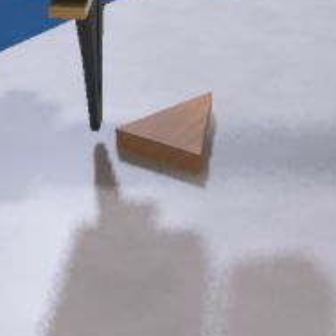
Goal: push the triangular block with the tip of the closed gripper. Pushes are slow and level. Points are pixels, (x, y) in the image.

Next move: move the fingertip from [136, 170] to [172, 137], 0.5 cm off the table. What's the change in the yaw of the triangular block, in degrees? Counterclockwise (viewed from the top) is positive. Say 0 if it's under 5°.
0
